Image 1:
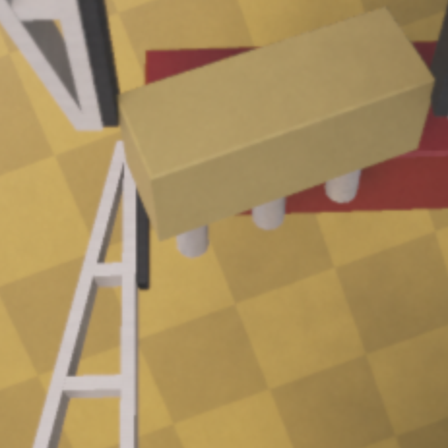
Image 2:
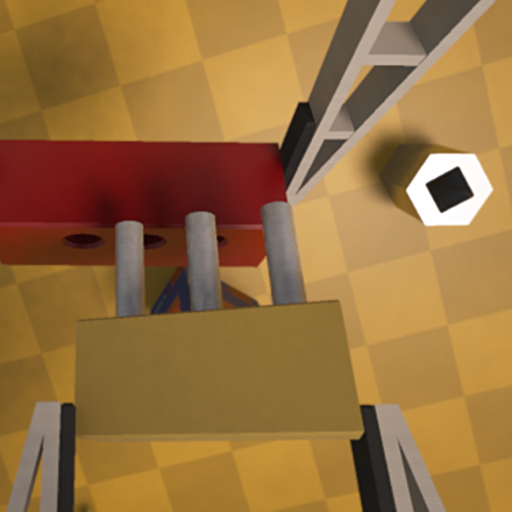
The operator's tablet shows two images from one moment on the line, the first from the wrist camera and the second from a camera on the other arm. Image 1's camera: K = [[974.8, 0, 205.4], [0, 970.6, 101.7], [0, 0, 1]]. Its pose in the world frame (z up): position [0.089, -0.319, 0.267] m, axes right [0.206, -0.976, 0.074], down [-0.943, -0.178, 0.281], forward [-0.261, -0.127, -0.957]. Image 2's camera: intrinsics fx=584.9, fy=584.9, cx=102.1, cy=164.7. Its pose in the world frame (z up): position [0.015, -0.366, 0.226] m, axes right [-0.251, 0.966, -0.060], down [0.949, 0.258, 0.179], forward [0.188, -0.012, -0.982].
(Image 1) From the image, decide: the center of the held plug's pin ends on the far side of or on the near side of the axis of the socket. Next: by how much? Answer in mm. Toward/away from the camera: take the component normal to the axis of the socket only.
20 mm to the near side
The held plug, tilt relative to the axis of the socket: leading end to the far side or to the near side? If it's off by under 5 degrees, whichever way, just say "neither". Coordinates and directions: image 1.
neither
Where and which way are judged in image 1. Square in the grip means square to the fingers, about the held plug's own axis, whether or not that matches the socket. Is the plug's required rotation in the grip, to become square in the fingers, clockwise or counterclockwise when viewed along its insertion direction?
Clockwise
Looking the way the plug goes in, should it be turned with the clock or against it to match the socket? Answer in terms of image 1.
With it
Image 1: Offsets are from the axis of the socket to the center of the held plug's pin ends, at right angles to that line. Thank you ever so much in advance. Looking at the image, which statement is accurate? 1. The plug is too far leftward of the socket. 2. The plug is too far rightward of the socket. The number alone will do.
1
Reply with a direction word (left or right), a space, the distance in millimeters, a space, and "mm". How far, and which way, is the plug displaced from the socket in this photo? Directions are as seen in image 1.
left 4 mm
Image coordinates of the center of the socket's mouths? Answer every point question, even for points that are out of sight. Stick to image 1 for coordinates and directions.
(305, 117)
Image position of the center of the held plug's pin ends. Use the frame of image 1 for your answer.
(268, 215)
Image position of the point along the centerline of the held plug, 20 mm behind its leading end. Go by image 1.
(272, 142)
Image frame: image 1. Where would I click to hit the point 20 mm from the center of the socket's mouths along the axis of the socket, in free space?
(313, 39)
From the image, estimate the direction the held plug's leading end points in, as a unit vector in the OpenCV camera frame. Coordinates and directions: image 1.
[0.02, 0.58, 0.81]
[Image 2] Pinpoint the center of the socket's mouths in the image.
(144, 242)
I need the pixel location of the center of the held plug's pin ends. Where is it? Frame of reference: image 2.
(199, 217)
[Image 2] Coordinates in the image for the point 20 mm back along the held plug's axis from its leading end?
(209, 344)
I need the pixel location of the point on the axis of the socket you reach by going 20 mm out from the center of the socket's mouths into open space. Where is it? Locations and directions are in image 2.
(148, 348)
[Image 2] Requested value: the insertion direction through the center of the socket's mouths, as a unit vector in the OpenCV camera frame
[0.00, -0.89, 0.47]
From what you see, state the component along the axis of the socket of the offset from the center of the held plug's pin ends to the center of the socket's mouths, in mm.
3
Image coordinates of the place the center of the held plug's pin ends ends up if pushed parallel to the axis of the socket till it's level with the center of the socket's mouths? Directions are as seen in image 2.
(198, 201)
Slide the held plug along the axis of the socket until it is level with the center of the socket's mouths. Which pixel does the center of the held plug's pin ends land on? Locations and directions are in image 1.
(267, 224)
